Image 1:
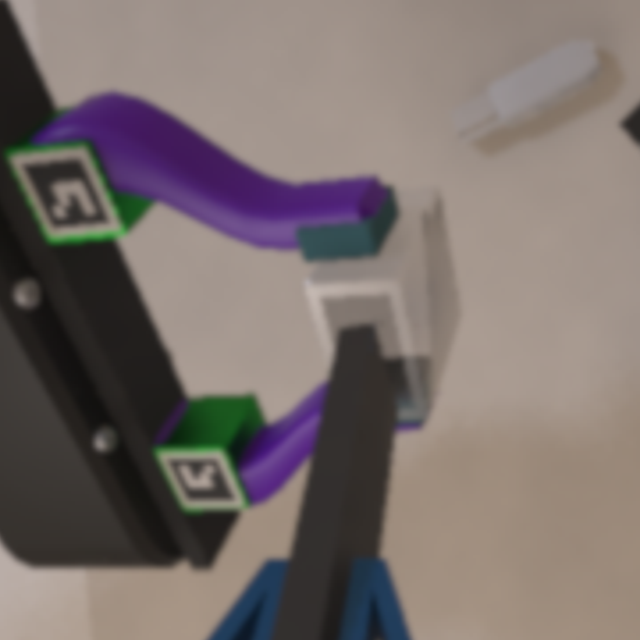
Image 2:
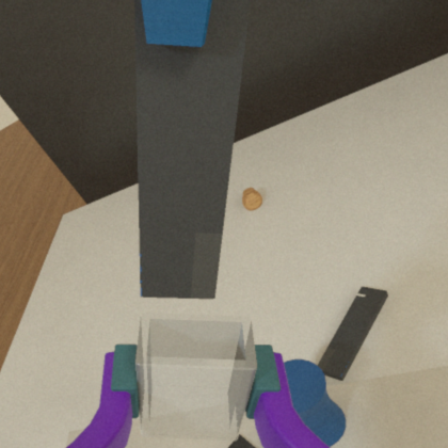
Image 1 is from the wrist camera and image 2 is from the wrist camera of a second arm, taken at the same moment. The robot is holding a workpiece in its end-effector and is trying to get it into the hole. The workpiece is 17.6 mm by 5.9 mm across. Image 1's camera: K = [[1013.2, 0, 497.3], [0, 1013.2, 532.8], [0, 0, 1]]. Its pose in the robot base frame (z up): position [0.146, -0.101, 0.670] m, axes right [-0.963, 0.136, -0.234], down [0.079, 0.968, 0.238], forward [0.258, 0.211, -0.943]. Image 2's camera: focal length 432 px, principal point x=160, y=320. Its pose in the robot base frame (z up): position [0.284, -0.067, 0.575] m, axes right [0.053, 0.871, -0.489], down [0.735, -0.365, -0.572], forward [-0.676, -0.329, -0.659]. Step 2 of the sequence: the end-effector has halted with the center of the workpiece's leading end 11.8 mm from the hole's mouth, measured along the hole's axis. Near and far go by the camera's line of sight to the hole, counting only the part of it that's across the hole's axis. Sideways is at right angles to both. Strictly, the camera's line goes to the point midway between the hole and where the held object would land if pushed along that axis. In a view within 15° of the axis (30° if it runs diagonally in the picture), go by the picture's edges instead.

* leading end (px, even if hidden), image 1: x=370, y=367
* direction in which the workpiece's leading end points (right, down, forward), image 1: [0.00, -0.68, 0.73]
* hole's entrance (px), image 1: x=369, y=355
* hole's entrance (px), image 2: x=195, y=338
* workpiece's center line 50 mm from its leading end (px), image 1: x=334, y=578
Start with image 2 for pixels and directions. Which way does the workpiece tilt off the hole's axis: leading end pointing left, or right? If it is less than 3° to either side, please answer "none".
none
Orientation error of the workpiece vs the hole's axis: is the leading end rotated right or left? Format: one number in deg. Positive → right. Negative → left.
0
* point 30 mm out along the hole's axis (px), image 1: x=326, y=459
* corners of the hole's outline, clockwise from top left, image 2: x=149, y=318, x=242, y=322, x=246, y=360, x=146, y=356
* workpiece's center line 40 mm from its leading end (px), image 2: x=186, y=115
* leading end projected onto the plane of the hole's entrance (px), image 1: x=385, y=329
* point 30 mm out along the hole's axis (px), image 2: x=204, y=243
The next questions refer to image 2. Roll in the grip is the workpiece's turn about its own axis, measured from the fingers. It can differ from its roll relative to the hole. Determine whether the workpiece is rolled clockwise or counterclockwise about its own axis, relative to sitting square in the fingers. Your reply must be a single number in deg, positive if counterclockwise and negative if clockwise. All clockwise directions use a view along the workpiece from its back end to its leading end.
+9
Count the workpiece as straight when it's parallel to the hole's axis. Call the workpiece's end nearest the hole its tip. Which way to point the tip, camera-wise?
Away from the camera.
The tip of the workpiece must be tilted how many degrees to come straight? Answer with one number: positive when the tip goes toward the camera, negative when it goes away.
-8°
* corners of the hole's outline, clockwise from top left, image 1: x=319, y=297, x=389, y=293, x=415, y=409, x=351, y=411
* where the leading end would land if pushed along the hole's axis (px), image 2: x=176, y=325
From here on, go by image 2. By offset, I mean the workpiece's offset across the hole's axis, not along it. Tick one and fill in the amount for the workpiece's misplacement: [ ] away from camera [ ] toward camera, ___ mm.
Away from camera, 4.0 mm
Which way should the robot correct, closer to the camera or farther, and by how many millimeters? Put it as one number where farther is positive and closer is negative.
-4.0 mm
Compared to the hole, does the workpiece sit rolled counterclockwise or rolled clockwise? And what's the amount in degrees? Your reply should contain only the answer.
counterclockwise, 2°
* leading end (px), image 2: x=177, y=293
